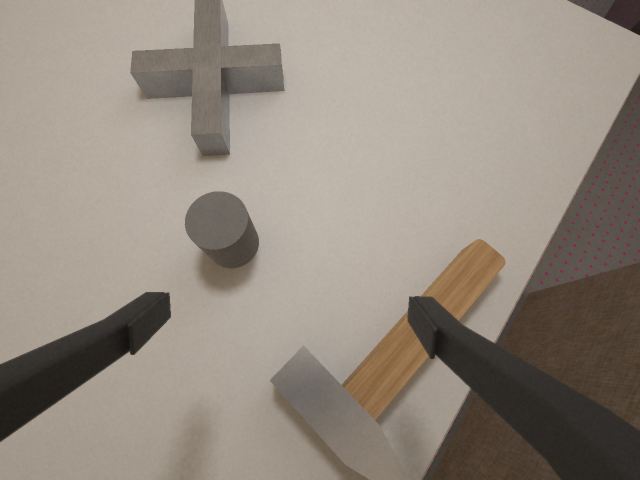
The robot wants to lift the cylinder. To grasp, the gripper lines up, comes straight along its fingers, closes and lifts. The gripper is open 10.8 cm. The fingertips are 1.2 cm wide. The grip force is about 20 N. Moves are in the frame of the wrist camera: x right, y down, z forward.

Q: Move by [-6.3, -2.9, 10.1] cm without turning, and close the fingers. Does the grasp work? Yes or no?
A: Yes

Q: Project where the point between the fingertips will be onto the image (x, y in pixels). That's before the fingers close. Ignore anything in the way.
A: [217, 241]

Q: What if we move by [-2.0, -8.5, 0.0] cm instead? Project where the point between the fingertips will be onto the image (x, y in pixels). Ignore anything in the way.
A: [246, 119]

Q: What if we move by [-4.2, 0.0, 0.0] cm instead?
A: [198, 306]

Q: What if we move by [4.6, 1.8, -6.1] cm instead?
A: [437, 414]

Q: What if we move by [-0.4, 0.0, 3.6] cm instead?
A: [287, 294]
